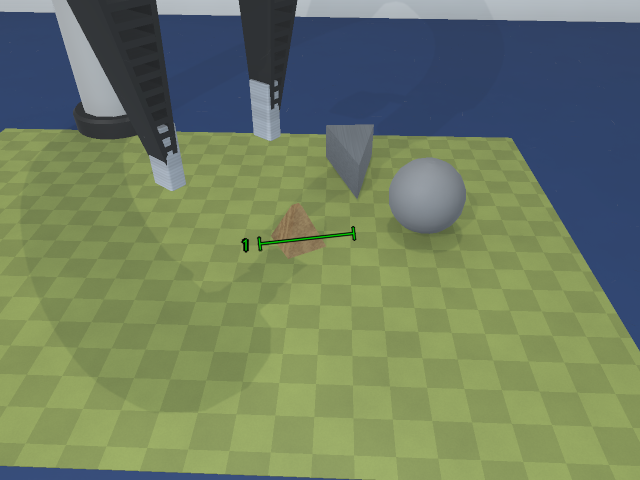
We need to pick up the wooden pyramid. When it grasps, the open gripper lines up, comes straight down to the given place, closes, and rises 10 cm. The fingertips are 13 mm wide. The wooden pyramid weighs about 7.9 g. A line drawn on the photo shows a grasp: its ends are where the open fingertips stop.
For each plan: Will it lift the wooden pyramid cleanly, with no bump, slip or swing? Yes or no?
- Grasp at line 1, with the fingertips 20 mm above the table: No
